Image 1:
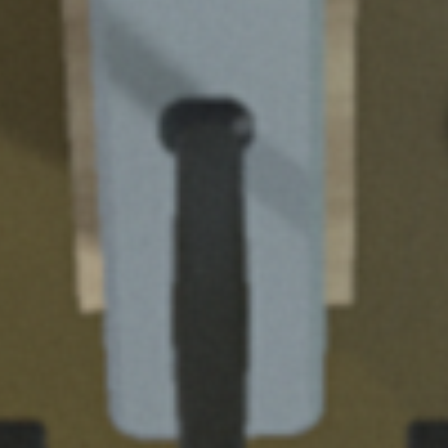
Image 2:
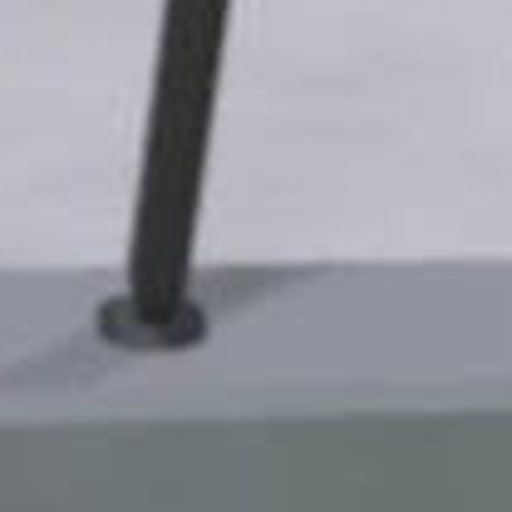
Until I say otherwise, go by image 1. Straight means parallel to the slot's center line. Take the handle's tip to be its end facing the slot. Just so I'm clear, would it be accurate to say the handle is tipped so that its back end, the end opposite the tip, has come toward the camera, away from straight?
Yes
